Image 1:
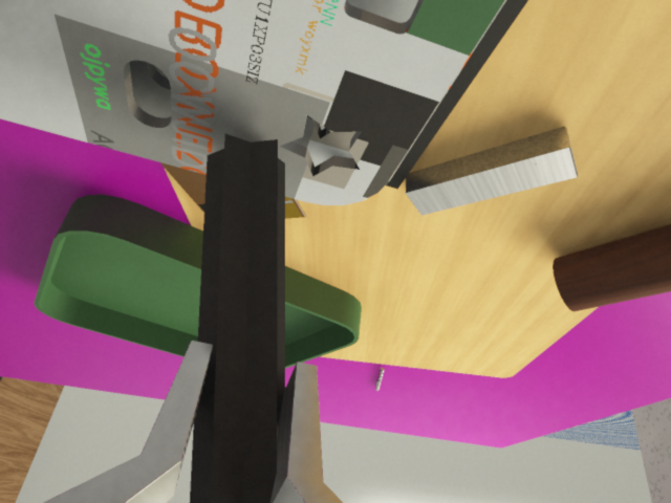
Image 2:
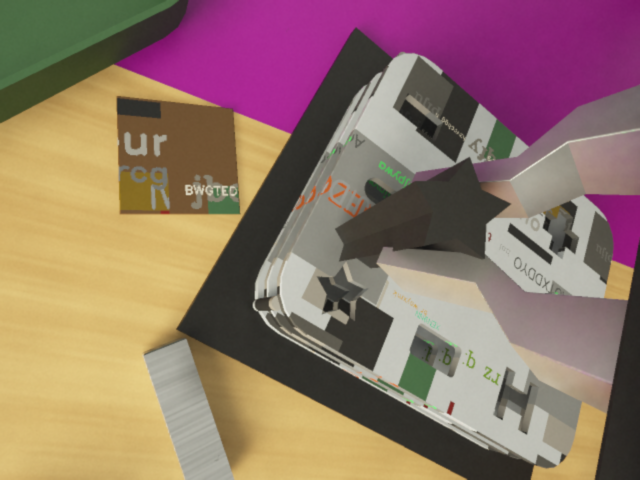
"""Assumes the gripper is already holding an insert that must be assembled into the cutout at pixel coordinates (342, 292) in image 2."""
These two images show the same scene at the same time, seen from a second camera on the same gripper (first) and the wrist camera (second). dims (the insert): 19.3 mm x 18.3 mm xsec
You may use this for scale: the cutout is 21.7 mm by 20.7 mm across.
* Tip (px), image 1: (248, 153)
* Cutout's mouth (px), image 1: (324, 149)
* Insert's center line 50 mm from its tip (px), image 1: (243, 363)
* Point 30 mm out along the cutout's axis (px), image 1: (306, 251)
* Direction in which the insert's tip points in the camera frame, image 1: [-0.03, -0.96, 0.28]
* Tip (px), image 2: (358, 242)
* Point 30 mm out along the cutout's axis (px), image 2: (389, 286)
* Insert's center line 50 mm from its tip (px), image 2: (407, 226)
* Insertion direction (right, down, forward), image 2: [-0.43, 0.16, 0.89]
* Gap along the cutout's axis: 5 mm
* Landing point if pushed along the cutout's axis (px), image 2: (352, 244)
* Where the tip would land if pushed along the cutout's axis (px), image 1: (252, 139)

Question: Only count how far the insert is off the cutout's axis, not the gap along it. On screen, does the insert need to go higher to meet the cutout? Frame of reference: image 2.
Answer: No

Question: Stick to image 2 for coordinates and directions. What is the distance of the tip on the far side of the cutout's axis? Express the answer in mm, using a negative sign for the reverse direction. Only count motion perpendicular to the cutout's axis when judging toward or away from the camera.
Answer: 9

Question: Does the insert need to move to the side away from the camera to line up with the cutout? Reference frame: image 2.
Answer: No

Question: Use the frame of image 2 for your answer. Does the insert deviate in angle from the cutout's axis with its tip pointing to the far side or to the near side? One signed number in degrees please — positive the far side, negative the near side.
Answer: 17

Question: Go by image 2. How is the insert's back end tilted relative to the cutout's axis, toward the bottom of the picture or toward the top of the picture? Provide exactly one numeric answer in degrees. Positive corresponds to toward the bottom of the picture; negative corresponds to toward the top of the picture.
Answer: 1

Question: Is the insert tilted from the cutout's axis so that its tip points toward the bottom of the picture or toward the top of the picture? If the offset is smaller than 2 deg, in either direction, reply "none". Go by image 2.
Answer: none
